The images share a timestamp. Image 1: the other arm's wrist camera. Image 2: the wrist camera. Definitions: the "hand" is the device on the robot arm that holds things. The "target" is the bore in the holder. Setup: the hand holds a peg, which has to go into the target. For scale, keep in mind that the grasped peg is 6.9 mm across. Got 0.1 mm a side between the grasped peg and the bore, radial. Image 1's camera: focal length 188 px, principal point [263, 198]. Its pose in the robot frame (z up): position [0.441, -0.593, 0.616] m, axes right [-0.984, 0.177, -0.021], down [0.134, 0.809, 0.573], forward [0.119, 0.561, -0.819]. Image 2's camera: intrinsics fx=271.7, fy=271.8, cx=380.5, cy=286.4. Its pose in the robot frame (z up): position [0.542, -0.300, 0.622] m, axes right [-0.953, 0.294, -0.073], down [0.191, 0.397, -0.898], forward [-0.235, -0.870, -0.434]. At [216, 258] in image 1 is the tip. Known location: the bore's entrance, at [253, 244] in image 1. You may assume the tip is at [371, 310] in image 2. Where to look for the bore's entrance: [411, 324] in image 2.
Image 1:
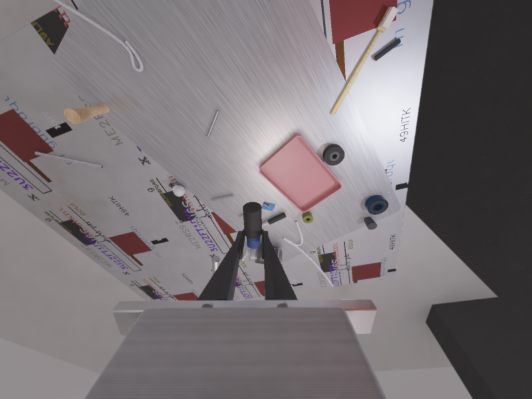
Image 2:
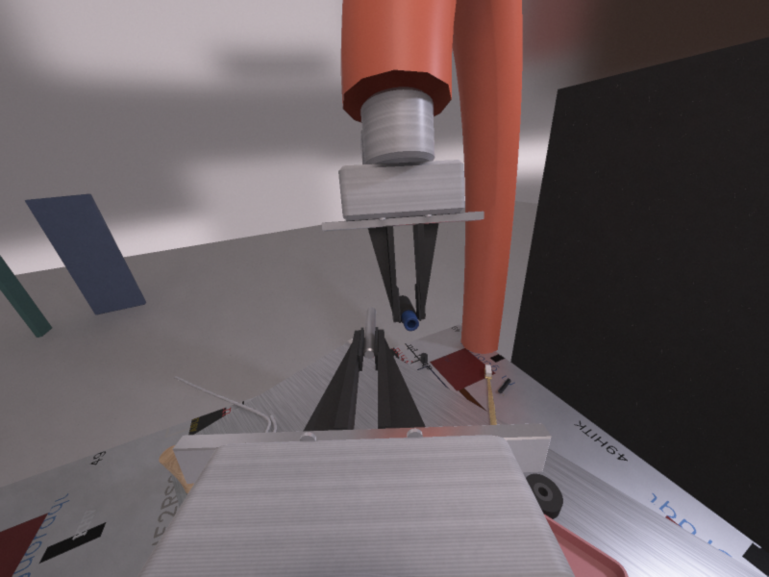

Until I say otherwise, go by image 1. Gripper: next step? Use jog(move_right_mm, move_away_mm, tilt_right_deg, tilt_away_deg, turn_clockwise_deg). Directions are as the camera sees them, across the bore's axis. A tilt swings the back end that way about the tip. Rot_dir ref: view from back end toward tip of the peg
jog(33.1, 9.4, 6, 0, 0)
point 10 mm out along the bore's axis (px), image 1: [253, 251]
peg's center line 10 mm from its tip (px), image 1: [216, 266]
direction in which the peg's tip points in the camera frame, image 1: [0.10, -0.86, -0.49]
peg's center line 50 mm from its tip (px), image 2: [369, 348]
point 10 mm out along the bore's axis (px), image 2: [414, 331]
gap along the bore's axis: 0.4 mm
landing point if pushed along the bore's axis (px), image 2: [371, 310]
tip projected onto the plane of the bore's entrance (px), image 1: [216, 258]
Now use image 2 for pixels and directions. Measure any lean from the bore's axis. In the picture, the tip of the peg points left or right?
right
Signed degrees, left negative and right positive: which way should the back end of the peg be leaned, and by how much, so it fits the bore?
+5°
